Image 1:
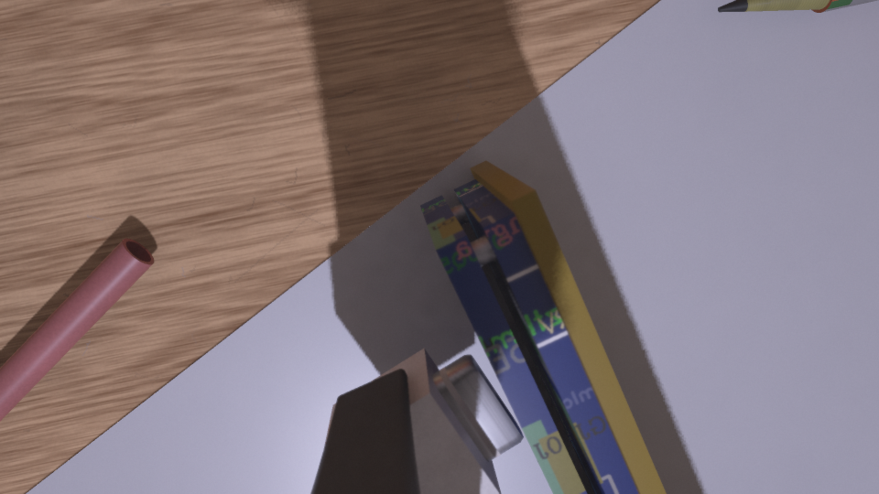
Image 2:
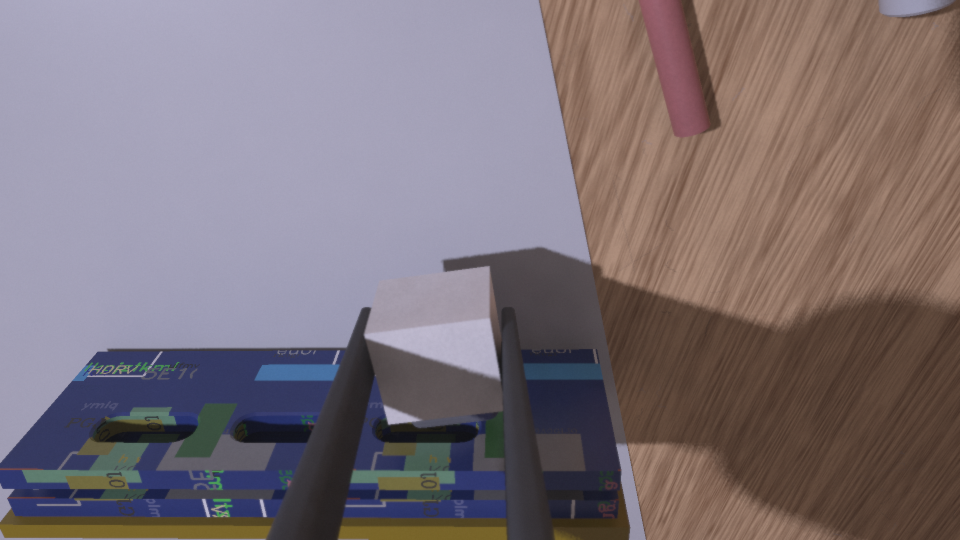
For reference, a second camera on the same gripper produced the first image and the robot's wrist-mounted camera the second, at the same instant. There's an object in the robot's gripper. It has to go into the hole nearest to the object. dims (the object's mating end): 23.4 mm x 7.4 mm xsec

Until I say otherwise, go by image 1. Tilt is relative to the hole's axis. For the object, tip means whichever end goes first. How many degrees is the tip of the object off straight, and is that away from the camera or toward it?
4°, toward the camera
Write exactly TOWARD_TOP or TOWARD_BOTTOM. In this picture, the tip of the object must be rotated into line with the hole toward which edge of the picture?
TOWARD_BOTTOM
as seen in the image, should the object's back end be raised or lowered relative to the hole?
it should be raised.
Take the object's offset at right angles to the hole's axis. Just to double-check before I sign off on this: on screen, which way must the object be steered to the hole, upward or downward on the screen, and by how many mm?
Downward, 7.3 mm
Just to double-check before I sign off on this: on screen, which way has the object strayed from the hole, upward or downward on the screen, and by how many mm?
Upward, 7.3 mm
